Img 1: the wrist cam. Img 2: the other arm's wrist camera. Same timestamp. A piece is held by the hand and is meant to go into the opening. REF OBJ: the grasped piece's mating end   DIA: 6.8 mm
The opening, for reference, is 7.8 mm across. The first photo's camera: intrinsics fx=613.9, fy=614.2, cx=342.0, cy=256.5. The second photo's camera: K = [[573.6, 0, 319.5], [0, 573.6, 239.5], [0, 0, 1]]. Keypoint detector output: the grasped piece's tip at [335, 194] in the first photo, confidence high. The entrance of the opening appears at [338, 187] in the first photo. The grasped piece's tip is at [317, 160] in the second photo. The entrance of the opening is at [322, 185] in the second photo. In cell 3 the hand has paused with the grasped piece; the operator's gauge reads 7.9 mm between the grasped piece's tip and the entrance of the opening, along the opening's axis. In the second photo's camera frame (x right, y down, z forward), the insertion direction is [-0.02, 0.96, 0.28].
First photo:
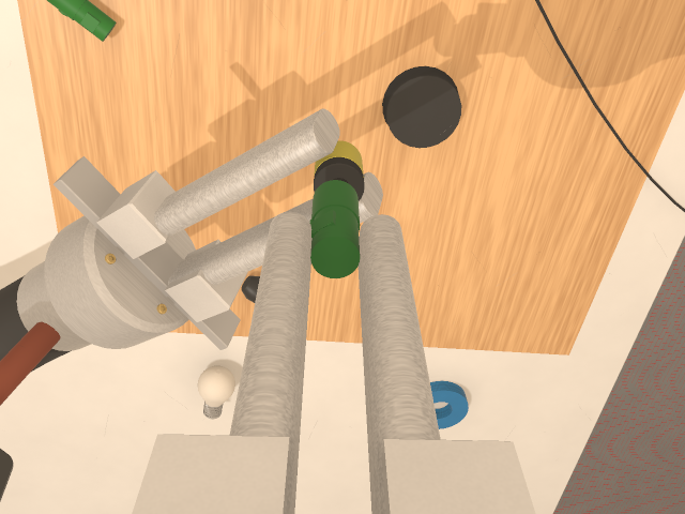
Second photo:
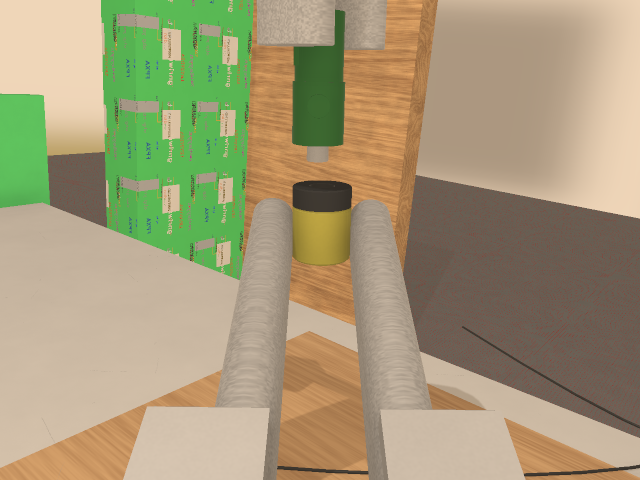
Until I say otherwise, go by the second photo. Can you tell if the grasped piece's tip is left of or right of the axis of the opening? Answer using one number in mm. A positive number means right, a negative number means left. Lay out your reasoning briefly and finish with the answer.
Leading end at [317, 160], opening at [322, 185]
Gap along the axis ≈ 7.9 mm
Pushed straight in, it lands at [317, 185]
Its miss has a component of 5.2 px left
Scale that way ≈ 3.15 px/mm
Offset = 5.2 / 3.15 = 1.7 mm
Final answer: -1.7

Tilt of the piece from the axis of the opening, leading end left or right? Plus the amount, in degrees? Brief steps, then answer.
Leading end at [317, 160]
30 mm back along its center line: [319, 60]
If it were straight, that would be at [319, 60]
The difference has a component of 0.0 px right
At about 3.35 px/mm, that's 0.0 / 3.35 = 0.0 mm
Its rear end leans asin(0.0 / 30) = 0° that way
Final answer: 0 degrees
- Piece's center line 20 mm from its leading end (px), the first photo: [335, 220]
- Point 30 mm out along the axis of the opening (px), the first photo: [339, 226]
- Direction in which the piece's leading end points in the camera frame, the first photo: [-0.01, -0.52, 0.85]
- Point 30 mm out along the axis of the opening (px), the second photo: [324, 87]
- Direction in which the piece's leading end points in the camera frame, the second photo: [-0.02, 0.96, 0.28]
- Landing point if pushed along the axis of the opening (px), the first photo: [335, 184]

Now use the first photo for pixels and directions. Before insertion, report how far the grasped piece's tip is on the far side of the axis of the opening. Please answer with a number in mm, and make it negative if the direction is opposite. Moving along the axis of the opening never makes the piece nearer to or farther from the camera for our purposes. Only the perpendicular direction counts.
-1.2

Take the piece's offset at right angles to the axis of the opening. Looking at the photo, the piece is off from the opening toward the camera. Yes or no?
Yes
